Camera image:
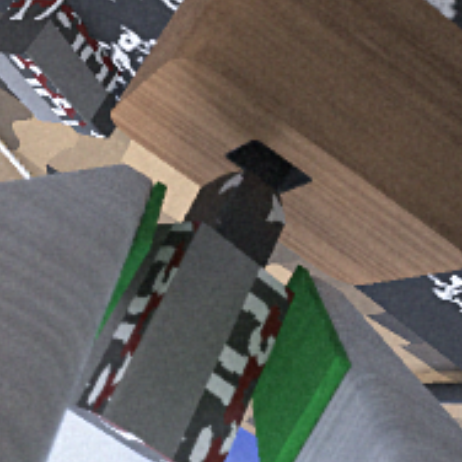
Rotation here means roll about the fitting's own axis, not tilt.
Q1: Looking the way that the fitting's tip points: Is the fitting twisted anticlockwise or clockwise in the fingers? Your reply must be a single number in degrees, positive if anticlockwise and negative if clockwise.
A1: -21.1
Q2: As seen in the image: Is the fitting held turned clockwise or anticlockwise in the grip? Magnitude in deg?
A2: Clockwise, 21.1 deg
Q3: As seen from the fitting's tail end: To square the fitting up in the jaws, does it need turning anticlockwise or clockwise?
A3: Anticlockwise
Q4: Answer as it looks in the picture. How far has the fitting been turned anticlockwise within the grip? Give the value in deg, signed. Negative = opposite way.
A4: -21.1
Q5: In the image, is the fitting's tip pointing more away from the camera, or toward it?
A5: Away
